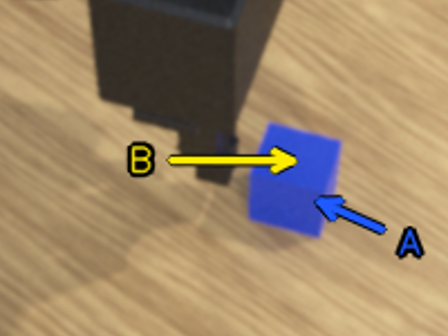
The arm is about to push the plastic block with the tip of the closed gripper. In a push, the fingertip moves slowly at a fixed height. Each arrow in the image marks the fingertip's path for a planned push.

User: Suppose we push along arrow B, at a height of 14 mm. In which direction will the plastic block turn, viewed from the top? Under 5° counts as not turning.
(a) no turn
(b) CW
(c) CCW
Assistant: b
